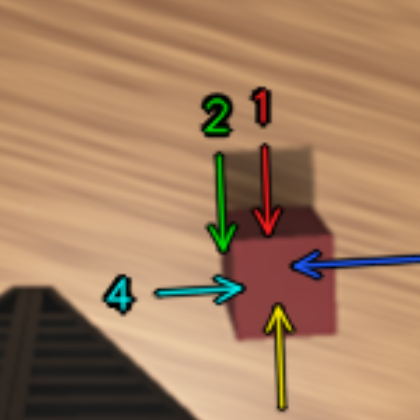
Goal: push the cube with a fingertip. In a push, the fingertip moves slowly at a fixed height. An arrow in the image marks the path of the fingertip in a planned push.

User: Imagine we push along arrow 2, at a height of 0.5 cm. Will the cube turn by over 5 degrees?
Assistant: Yes.
